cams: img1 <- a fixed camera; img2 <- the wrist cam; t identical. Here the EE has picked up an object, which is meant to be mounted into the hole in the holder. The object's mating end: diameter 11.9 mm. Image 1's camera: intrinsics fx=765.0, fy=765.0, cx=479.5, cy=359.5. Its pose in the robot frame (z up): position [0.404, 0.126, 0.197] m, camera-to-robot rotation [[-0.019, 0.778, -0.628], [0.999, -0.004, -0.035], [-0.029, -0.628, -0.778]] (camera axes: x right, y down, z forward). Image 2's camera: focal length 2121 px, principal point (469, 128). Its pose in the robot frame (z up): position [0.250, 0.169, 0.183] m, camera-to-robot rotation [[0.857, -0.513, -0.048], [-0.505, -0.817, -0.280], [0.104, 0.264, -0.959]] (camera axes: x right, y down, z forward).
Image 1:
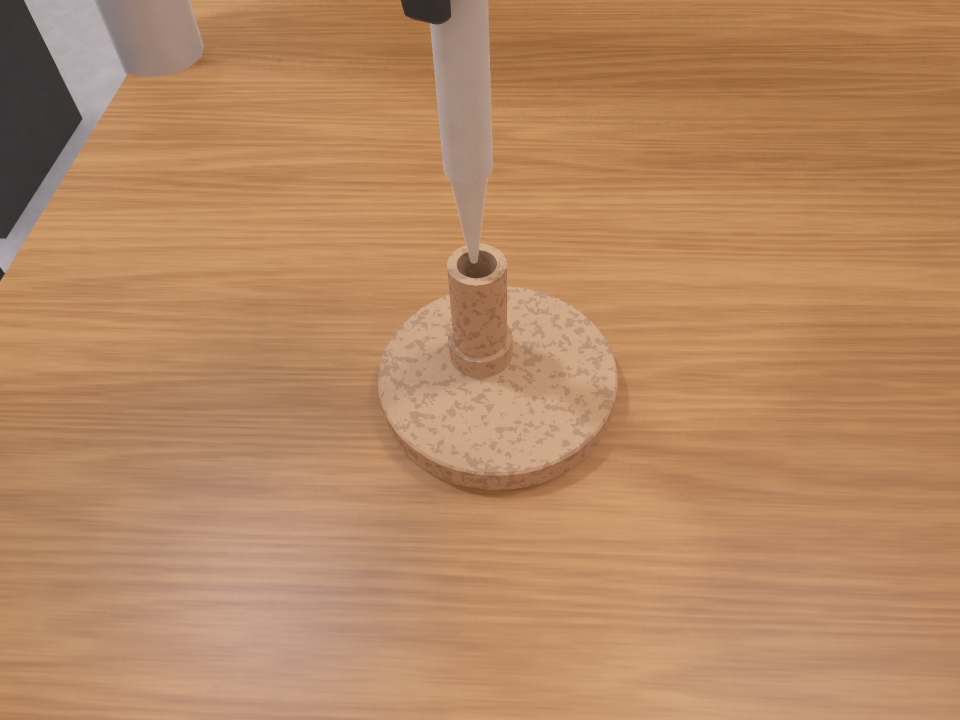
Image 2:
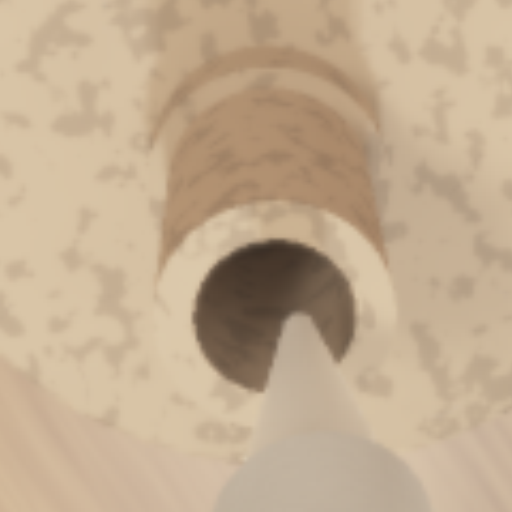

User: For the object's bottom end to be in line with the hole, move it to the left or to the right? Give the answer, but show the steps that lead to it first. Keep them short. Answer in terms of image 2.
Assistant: Tip at (298, 327), hole at (275, 317)
Gap along the axis ≈ 3.0 mm
Pushed straight in, it lands at (297, 314)
Its miss has a component of 22.6 px to the right
Scale that way ≈ 12.34 px/mm
Offset = 22.6 / 12.34 = 1.8 mm
Answer: Left
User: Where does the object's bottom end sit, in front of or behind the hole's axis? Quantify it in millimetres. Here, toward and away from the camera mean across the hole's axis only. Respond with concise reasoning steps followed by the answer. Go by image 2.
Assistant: Image 2: tip at (298, 327), hole at (275, 317)
Image 1: tip at (473, 260), hole at (476, 263)
Let g be the gap along the axis, d the offset away from image 2's camera, and s the offset to the right in image 2
s ≈ 1.8 mm
In image 2 it looks 0.9 mm out along the axis: 0.35 g + 0.94 d - 0.01 s = 0.9
In image 1 it looks 1.0 mm out along the axis: 0.72 g + 0.36 d - 0.59 s = 1.0
Solving: g = 2.9 mm, d = -0.1 mm
Answer: In front, 0.1 mm
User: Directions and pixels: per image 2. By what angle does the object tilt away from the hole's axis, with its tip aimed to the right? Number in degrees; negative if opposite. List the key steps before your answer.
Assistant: Tip at (298, 327)
30 mm back along its center line: (316, 487)
If it were straight, that would be at (310, 487)
The difference has a component of 5.9 px to the right
At about 15.08 px/mm, that's 5.9 / 15.08 = 0.4 mm
Its tail end leans asin(0.4 / 30) = 1° that way, so its tip points to the left
Answer: -1
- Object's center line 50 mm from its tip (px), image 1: (465, 129)
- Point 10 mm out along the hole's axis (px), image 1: (475, 241)
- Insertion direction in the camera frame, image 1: [0.03, 0.63, 0.78]
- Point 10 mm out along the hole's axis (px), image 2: (277, 362)
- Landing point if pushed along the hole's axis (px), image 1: (474, 267)
